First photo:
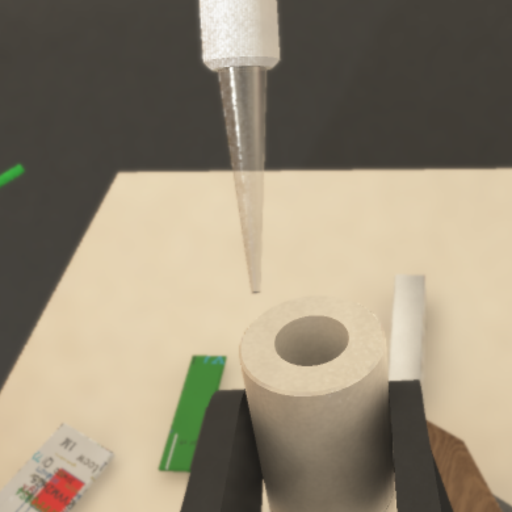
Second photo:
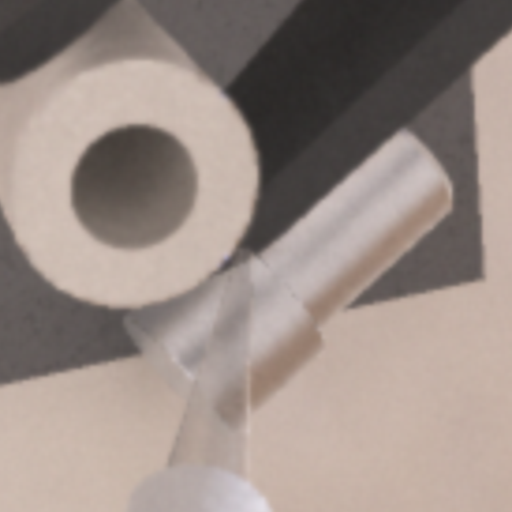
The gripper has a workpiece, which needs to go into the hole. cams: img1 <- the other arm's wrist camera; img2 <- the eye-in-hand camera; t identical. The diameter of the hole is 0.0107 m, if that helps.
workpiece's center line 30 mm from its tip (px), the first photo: (241, 60)
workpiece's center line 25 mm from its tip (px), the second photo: (207, 470)
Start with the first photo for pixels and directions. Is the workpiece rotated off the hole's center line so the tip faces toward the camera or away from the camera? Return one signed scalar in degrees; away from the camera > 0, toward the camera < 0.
-25
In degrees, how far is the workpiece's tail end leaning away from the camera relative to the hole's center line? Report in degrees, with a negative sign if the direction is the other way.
+25
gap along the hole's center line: 11.3 mm
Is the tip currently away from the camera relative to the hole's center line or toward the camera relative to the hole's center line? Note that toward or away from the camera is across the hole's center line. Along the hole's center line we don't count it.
toward
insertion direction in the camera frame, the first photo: [0.09, 0.86, 0.50]
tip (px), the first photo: (255, 292)
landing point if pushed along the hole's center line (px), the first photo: (267, 357)
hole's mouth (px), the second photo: (134, 187)
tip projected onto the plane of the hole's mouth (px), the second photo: (211, 209)
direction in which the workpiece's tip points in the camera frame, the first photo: [0.05, 1.00, 0.07]
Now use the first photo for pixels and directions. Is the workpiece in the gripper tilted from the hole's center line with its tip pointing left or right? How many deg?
left, 5 degrees
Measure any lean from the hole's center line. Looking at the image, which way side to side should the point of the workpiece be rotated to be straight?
Right
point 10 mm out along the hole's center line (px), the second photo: (160, 226)
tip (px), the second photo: (245, 254)
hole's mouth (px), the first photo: (311, 339)
